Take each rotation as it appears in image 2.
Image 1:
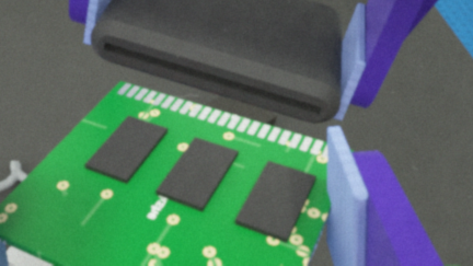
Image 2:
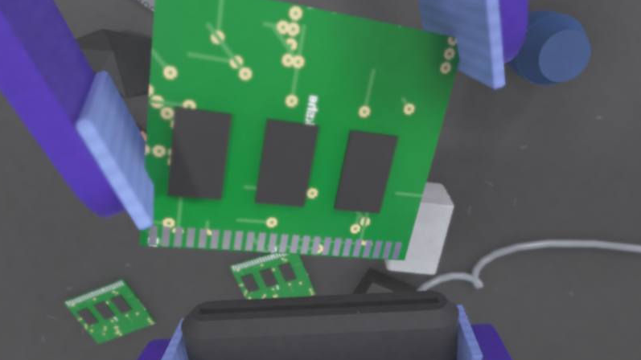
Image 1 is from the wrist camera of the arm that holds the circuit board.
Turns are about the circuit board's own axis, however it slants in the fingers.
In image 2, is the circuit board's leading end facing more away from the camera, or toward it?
Away

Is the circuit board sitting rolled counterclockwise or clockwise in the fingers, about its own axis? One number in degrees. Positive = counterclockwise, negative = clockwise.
-3

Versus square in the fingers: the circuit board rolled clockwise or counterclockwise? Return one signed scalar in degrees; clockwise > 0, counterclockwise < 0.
3
